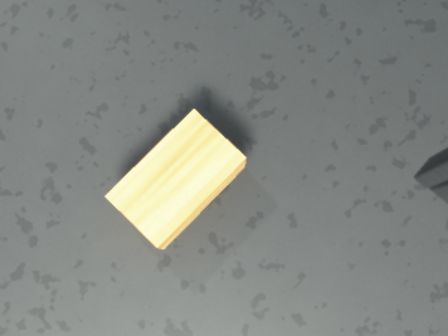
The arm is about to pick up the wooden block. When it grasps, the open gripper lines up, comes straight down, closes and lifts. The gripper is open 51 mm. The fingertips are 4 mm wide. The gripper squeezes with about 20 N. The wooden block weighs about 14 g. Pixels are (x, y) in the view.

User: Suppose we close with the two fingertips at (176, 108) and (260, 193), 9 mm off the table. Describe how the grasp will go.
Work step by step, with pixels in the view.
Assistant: Way in: clear.
The fingers overlap it by 7 mm from their tips.
Width at the pads: 29 mm
Once gripped, the pads press on it head-on.
Weight: about 14 g
Center of mass: (178, 180), 21 mm horizontally from the middle of where it's gripped
The pads can hold that.
Answer: It's held firmly, and lifts cleanly.
